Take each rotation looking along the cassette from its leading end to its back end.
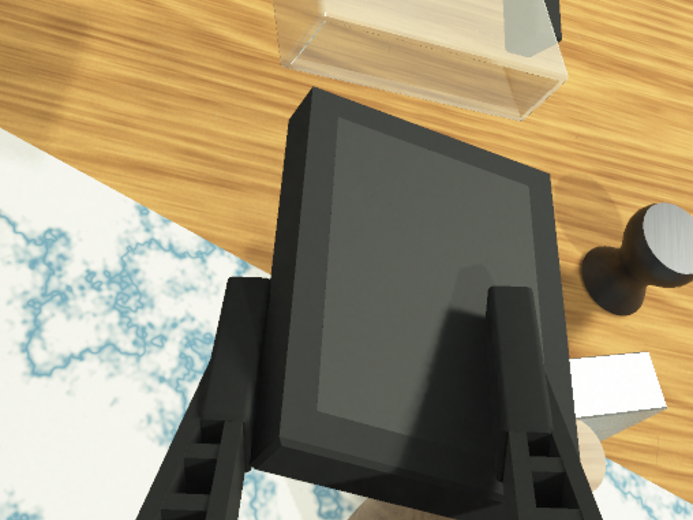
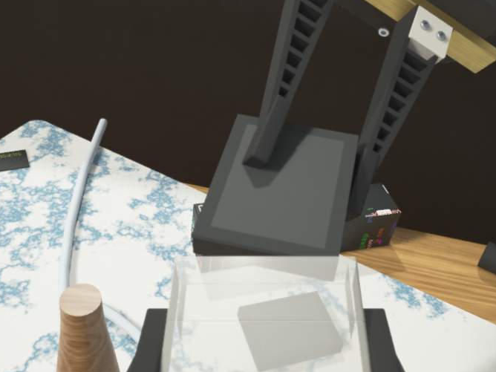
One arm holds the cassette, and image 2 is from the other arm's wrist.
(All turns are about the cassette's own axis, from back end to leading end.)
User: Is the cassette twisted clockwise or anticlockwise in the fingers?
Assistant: Anticlockwise
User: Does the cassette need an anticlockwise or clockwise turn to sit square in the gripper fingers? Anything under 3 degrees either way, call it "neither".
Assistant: Clockwise
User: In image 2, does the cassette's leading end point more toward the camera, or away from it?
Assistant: Toward
